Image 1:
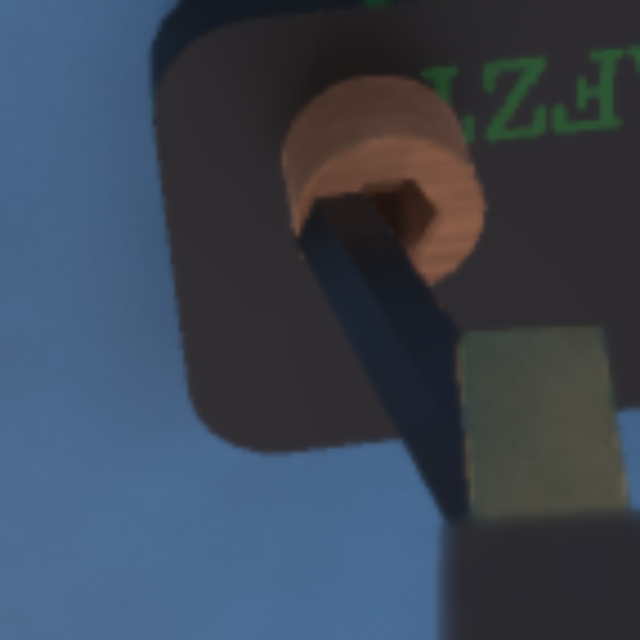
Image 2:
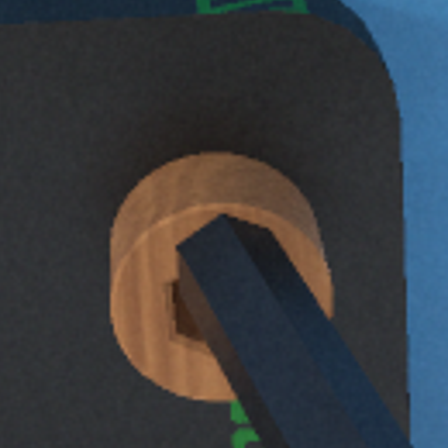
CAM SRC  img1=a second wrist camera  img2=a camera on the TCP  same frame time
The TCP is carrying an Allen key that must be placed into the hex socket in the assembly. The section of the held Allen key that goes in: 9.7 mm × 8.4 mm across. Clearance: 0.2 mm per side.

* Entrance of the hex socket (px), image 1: [390, 220]
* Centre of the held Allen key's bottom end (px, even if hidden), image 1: [340, 230]
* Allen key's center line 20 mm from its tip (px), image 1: [388, 308]
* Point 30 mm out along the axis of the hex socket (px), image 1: [440, 409]
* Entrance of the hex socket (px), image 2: [223, 306]
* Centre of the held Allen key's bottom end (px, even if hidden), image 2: [223, 258]
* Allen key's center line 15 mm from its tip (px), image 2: [275, 344]
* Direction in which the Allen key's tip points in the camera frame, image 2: [-0.42, -0.51, 0.75]
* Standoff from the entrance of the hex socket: 1 mm
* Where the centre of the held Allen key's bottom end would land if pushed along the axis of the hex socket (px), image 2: [222, 252]
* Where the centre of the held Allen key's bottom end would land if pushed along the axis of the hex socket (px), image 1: [339, 224]
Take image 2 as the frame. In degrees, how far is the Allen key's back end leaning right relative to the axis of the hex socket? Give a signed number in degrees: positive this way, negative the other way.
12.5
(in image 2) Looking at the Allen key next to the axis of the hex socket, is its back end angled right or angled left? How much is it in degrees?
12.5 degrees right
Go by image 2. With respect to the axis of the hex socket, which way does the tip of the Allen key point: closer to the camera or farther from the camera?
Closer
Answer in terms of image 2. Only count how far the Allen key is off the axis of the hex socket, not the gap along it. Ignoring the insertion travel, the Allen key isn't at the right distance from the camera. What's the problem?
It's too close to the camera.
